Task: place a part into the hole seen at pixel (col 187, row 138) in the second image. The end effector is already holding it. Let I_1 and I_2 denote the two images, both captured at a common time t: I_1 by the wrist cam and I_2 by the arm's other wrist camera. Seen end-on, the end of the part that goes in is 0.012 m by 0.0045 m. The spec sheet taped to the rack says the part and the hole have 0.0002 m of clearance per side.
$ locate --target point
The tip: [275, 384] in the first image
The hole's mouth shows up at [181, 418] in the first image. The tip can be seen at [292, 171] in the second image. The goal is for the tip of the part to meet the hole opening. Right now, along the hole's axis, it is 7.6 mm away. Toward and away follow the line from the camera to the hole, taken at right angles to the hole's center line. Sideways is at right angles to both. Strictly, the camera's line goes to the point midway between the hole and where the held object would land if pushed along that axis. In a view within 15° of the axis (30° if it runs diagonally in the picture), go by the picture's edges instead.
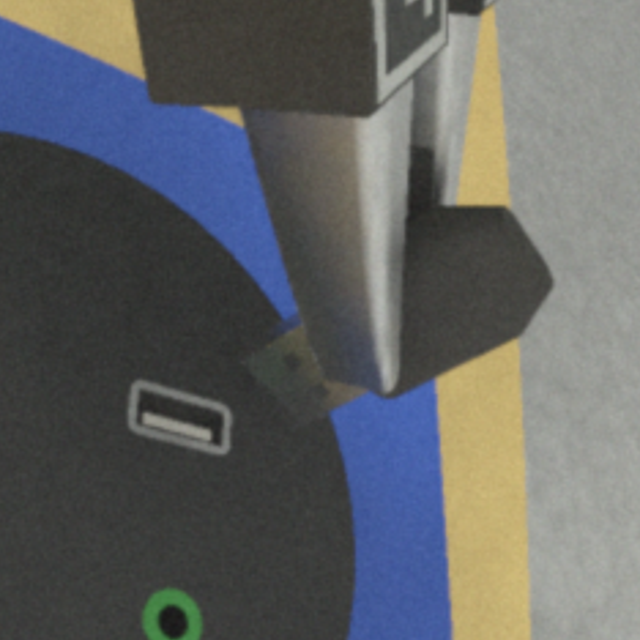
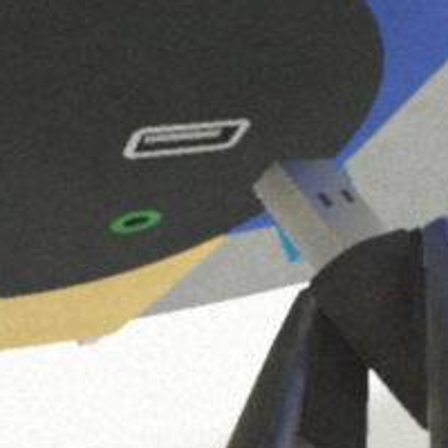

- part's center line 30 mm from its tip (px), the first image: [480, 272]
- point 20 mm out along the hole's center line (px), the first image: [273, 357]
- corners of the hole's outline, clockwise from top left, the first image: [138, 387], [224, 412], [222, 447], [135, 424]
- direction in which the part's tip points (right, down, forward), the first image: [-0.82, 0.37, 0.45]
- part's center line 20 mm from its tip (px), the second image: [406, 313]
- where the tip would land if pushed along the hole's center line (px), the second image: [269, 113]
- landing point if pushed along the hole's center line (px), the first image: [242, 404]
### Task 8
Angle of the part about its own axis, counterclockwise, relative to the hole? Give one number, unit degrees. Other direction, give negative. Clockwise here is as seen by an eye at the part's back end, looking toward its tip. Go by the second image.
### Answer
-25
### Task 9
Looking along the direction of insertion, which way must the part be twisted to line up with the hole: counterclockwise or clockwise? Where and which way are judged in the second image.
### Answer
counterclockwise
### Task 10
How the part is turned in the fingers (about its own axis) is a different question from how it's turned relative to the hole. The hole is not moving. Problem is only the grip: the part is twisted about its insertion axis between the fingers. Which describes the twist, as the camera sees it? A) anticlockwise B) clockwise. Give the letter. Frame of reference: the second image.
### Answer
A
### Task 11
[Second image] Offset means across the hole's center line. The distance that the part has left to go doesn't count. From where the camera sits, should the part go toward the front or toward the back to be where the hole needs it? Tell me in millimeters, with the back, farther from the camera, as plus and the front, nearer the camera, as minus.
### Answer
-0.8 mm
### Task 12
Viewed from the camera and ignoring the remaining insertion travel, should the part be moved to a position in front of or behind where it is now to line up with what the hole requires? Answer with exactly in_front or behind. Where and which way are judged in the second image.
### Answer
in_front
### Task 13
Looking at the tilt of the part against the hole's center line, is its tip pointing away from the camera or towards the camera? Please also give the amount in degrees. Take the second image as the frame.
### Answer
away, 1°
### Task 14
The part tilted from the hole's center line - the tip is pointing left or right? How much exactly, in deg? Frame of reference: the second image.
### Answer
left, 14°
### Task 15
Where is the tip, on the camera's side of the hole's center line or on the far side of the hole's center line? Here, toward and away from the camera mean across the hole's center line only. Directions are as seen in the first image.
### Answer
far side
